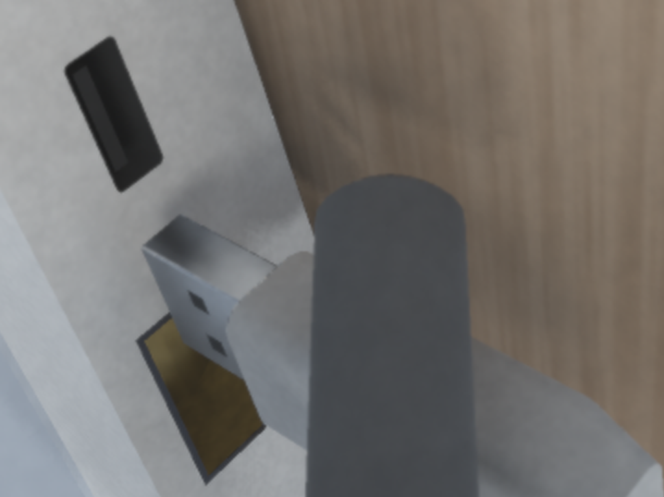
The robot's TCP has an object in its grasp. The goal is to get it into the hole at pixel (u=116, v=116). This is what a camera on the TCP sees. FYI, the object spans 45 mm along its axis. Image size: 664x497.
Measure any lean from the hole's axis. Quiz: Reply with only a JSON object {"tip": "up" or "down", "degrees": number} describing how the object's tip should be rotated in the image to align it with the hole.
{"tip": "down", "degrees": 3}

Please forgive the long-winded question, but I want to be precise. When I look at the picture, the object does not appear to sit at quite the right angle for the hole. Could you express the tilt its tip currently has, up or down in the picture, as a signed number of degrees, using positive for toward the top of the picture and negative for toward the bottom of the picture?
+3°

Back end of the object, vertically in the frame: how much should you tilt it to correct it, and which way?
3°, up

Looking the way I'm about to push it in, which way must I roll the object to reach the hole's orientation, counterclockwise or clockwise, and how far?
Clockwise, 2°.

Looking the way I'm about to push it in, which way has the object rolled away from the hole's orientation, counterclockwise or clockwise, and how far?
Counterclockwise, 2°.

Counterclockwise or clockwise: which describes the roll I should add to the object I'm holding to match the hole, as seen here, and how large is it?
Clockwise, 2°.

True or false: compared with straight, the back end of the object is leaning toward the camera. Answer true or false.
false

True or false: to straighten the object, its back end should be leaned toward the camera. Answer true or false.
true

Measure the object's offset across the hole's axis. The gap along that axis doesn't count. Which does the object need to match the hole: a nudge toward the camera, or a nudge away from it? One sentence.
It needs a nudge toward the camera.

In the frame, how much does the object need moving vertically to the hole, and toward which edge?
10 mm, toward the top edge

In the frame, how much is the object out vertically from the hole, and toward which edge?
10 mm, toward the bottom edge

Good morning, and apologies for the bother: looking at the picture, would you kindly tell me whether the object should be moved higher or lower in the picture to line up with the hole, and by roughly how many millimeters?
Higher, by 10 mm
